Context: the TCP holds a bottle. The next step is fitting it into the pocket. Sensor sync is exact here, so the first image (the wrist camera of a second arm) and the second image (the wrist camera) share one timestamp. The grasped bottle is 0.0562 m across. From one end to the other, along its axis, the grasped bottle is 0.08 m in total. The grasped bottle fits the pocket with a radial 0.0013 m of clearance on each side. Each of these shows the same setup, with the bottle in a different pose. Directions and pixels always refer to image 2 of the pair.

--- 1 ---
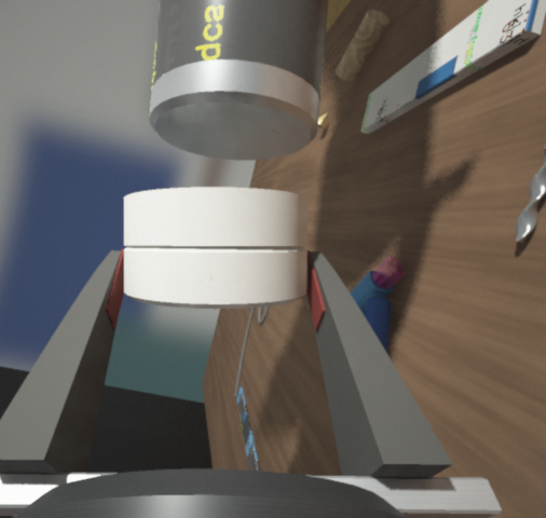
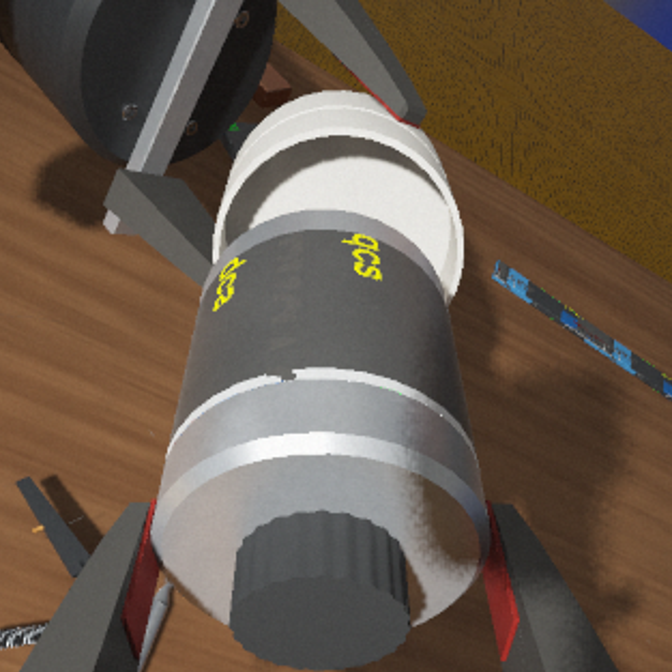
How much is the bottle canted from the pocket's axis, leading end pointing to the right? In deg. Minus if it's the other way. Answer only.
0

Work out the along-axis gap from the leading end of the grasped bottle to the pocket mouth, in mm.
21.8

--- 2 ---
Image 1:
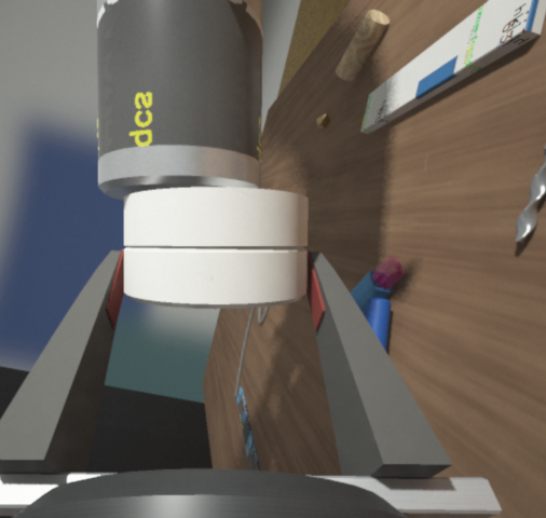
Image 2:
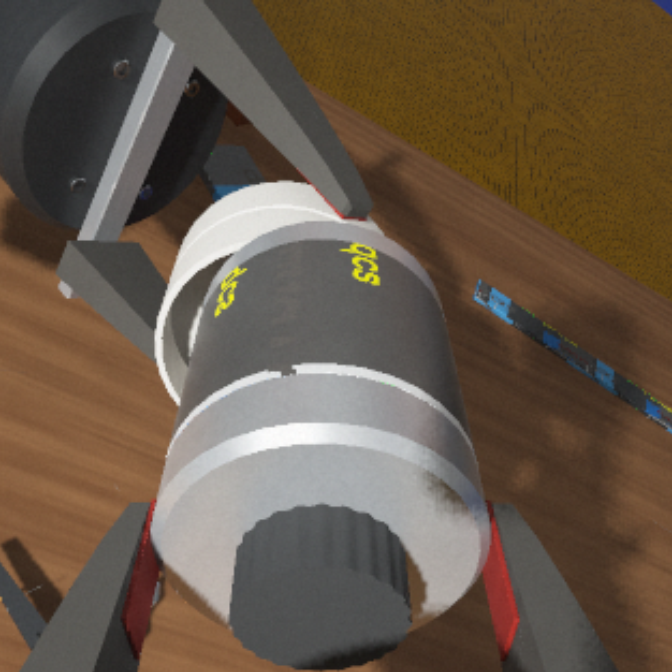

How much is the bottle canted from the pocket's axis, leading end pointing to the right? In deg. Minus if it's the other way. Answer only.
0

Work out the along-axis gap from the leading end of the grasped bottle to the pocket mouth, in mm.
2.3

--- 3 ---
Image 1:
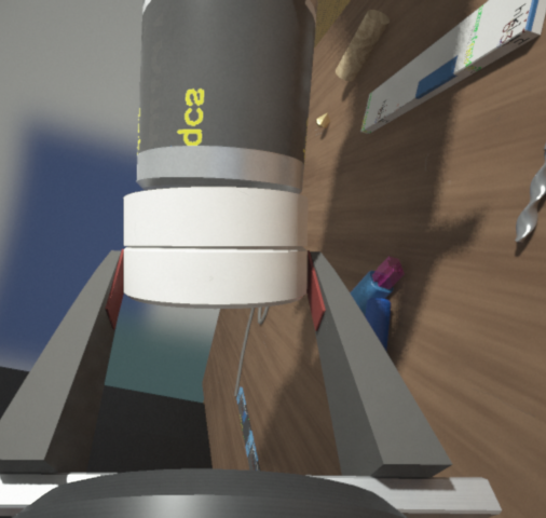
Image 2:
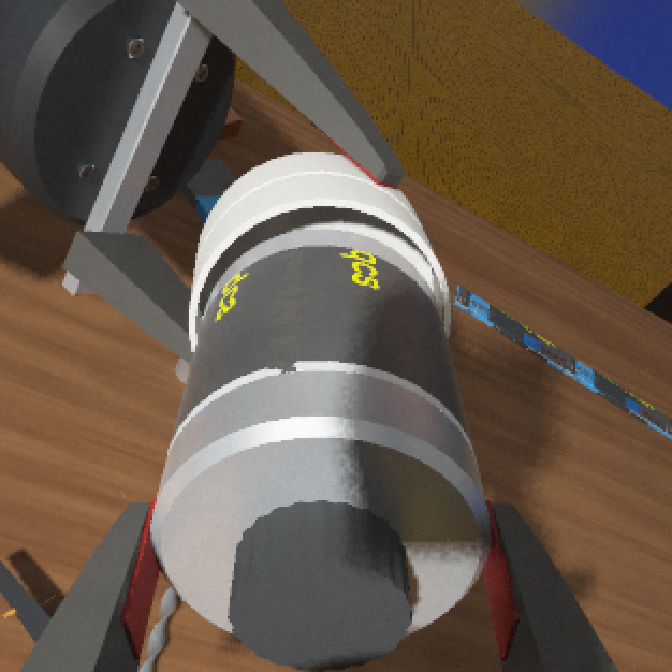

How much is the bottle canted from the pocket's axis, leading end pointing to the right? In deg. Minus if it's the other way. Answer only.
5

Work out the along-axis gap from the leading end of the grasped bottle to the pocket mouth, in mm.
2.7

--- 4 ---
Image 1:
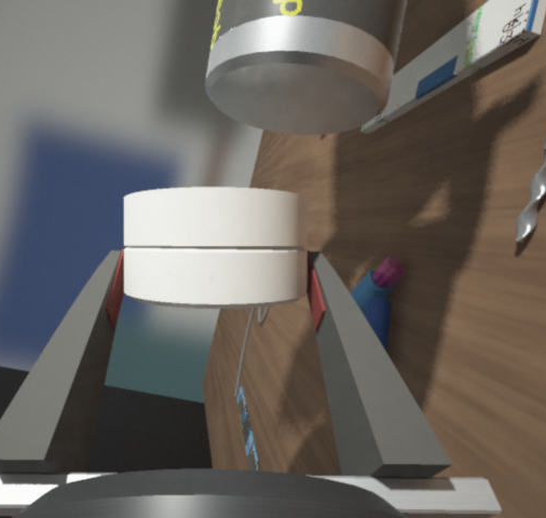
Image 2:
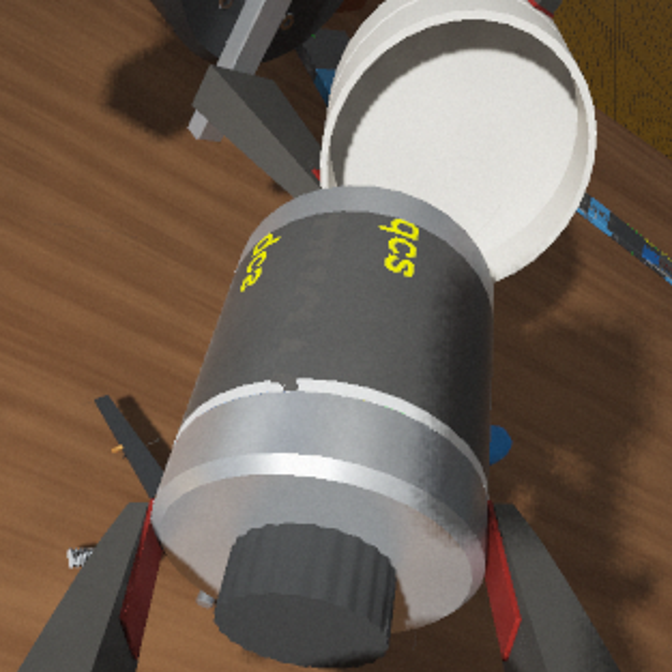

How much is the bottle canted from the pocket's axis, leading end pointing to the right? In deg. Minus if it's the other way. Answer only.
6

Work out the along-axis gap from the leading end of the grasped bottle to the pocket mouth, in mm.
29.4

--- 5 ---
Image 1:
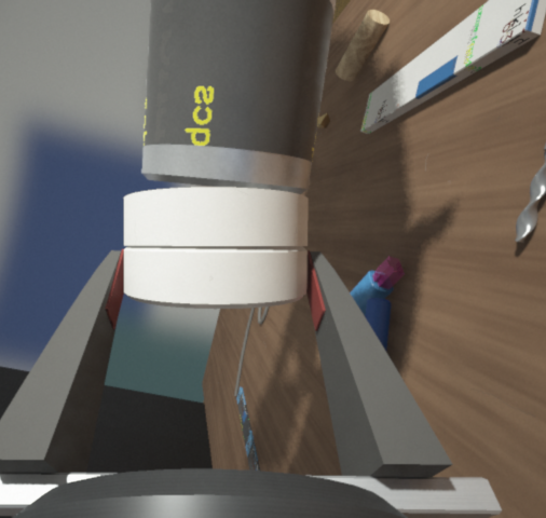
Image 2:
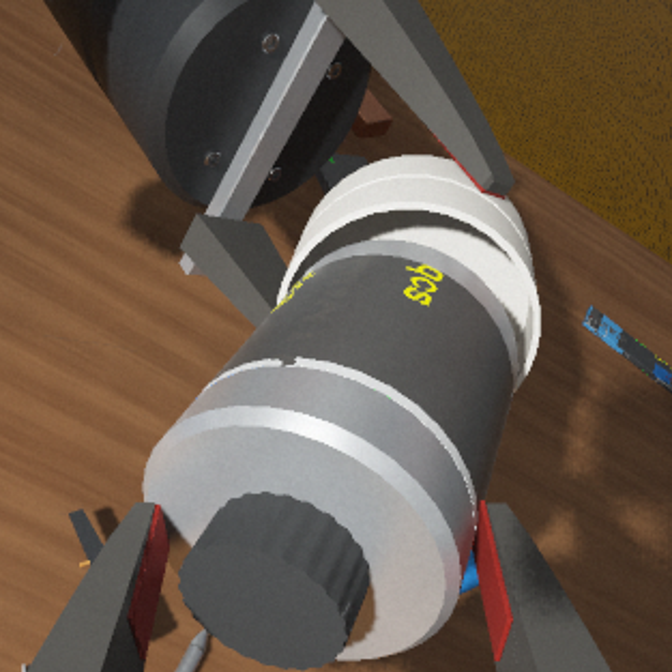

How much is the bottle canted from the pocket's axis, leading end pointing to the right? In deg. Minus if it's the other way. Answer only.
11

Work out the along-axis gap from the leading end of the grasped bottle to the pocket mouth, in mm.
5.1
